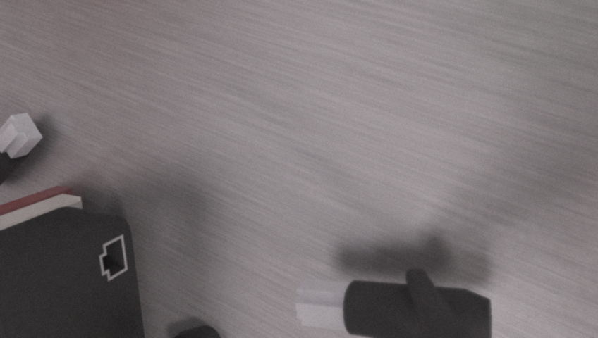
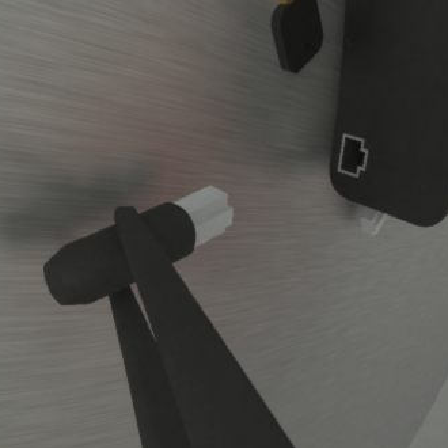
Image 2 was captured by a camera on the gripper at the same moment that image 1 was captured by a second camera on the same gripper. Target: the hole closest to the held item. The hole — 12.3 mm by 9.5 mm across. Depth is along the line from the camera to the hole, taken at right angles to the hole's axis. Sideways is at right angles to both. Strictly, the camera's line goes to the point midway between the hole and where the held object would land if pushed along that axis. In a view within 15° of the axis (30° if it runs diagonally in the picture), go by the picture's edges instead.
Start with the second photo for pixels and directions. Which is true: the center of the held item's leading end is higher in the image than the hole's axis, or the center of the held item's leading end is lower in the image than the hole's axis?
Lower

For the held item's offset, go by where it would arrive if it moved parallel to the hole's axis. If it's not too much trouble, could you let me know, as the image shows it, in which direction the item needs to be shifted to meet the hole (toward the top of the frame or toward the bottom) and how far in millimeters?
Toward the top of the frame, 0.7 mm

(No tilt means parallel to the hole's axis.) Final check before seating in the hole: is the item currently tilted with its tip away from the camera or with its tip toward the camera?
It is tilted with its tip 5° toward the camera.

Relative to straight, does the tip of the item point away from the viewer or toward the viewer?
toward

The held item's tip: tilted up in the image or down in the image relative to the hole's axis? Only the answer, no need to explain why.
Up

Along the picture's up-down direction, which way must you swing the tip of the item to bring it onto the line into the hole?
Downward
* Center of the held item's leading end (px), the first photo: (303, 301)
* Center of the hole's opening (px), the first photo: (115, 257)
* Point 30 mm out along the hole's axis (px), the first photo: (182, 273)
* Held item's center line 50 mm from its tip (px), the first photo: (483, 320)
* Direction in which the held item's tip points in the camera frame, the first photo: [-0.90, 0.03, 0.43]
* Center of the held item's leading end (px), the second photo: (218, 208)
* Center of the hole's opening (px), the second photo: (350, 155)
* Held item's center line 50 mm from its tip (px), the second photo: (61, 281)
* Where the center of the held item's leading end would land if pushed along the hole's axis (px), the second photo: (351, 157)
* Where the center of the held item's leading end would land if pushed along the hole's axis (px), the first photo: (114, 256)

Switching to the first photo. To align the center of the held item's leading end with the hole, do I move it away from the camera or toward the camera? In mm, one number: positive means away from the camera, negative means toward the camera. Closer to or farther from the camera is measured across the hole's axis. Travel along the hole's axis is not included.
+0.7
